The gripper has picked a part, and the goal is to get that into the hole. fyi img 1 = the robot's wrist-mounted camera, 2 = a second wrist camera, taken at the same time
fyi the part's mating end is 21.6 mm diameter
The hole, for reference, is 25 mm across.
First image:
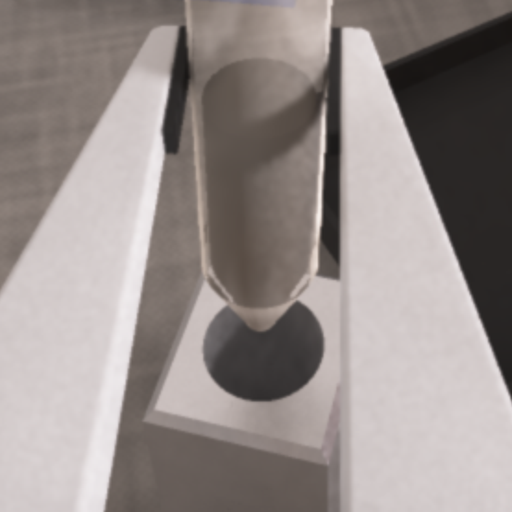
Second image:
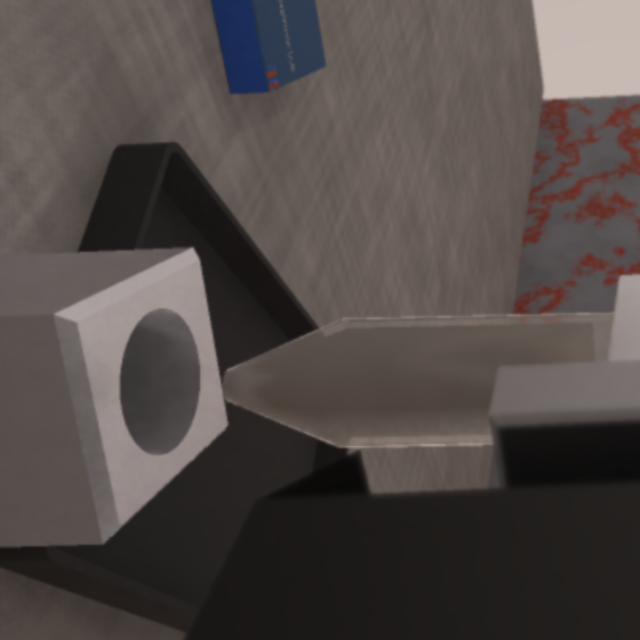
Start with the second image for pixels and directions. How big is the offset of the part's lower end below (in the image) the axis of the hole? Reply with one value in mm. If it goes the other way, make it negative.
+1
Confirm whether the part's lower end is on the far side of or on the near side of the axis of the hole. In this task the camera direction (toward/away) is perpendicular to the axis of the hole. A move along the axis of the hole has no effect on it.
near side
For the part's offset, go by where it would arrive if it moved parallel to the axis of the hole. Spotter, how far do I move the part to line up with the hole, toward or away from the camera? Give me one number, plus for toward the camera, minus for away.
-2 mm
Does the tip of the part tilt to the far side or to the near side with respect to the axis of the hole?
near side
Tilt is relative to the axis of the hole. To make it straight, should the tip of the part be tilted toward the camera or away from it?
The tip should be tilted 2° away from the camera.
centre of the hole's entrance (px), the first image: (263, 344)
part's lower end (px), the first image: (260, 319)
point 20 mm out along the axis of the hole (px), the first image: (260, 288)
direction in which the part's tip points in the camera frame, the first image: [-0.04, 0.78, 0.63]
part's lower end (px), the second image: (229, 385)
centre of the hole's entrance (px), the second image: (163, 381)
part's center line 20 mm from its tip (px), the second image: (347, 382)
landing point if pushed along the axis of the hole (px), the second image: (157, 387)
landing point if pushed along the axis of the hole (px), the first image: (262, 353)
